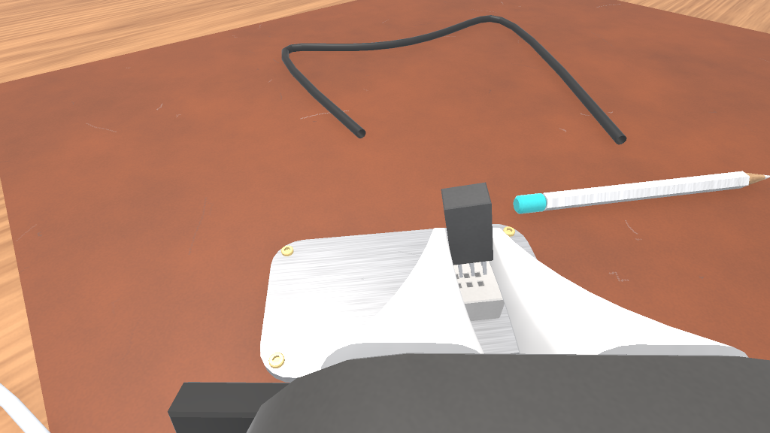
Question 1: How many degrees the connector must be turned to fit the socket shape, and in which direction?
7° counterclockwise

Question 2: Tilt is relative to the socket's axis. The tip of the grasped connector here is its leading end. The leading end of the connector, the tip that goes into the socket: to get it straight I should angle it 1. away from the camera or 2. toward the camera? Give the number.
2

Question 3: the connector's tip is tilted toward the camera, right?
no

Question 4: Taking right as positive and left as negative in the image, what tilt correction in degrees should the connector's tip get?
-11°

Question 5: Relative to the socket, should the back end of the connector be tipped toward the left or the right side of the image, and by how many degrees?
Toward the right side, 11 degrees

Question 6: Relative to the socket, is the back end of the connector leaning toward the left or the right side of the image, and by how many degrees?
Toward the left side, 11 degrees
